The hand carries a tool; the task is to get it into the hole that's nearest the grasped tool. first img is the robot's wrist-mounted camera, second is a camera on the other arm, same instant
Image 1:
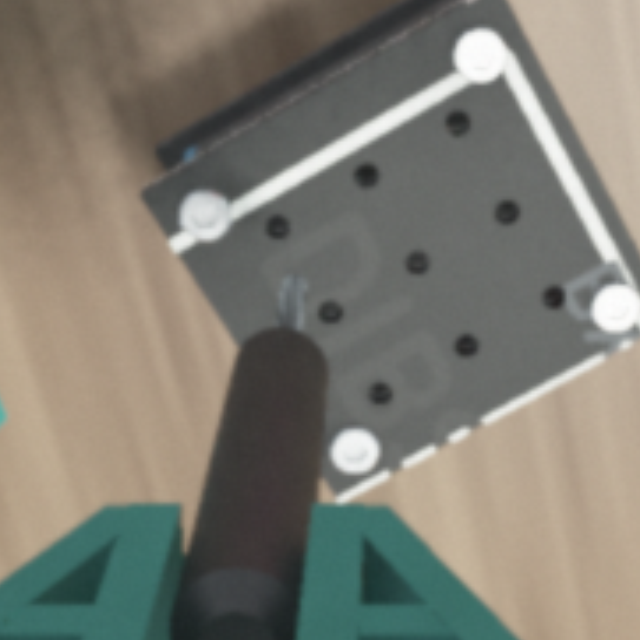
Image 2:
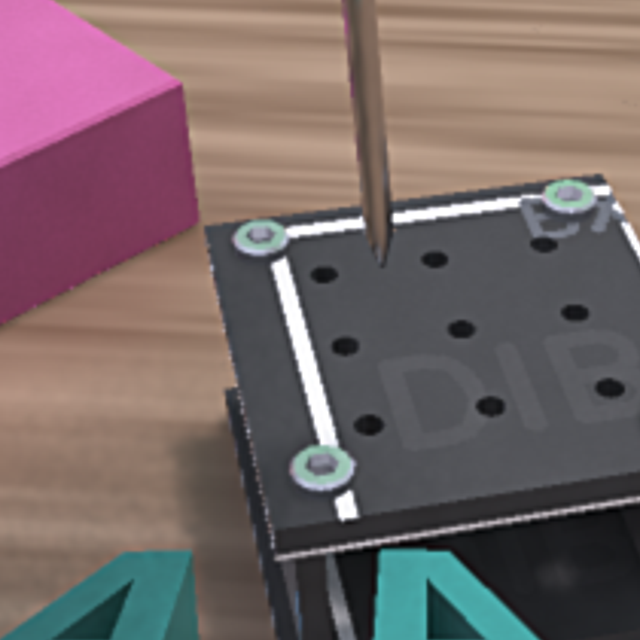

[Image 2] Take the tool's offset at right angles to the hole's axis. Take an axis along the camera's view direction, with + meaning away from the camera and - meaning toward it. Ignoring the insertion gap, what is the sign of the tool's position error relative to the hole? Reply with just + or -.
+

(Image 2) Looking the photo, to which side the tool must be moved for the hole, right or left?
Left

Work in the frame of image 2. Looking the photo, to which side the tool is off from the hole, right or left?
Right

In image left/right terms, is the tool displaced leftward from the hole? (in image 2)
No

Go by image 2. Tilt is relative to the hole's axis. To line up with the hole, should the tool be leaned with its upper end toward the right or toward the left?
Its upper end should be leaned toward the right.

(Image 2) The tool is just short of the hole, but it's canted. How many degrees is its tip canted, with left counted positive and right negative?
-3°

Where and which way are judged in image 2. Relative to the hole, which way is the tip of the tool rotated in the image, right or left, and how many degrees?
Right, 3 degrees
